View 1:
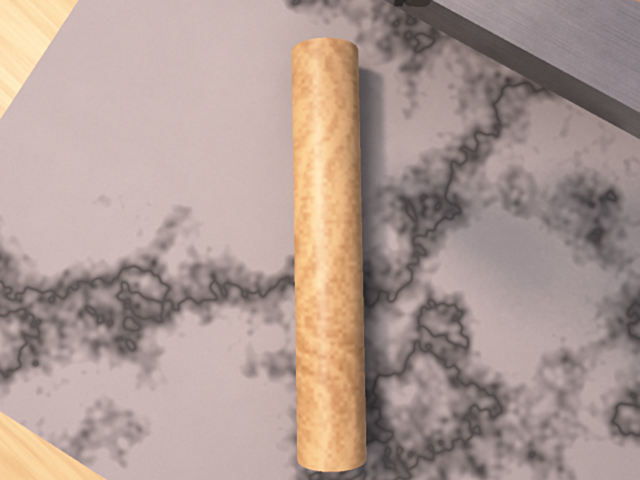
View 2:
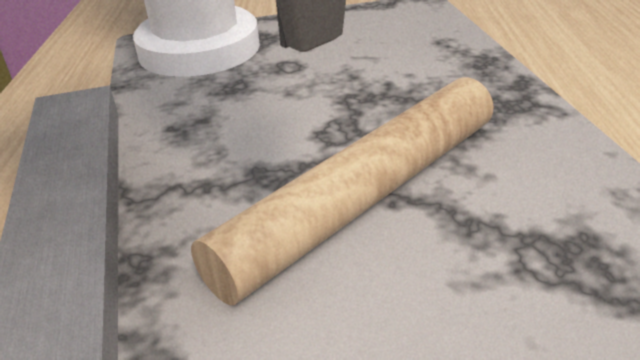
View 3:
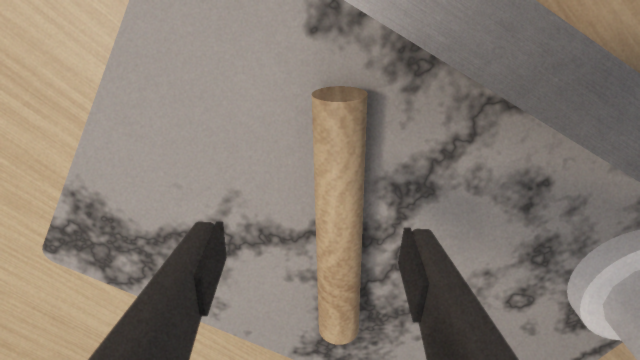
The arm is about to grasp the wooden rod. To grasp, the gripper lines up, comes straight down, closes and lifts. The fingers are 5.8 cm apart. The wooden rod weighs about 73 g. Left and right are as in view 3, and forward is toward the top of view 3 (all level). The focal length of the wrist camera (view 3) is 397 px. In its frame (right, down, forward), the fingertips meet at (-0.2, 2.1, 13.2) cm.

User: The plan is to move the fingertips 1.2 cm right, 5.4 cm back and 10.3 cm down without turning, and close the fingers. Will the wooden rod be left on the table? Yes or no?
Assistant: No

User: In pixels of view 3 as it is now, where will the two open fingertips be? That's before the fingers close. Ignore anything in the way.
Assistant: (290, 209) and (383, 212)

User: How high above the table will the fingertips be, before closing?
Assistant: 1.4 cm

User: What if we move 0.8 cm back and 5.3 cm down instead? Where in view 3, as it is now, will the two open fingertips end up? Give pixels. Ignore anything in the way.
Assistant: (252, 184) and (378, 188)

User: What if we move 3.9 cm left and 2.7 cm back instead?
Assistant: (125, 298) and (285, 303)

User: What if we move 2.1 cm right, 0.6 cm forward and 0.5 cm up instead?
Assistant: (285, 233) and (471, 239)

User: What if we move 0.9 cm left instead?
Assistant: (198, 239) and (373, 245)
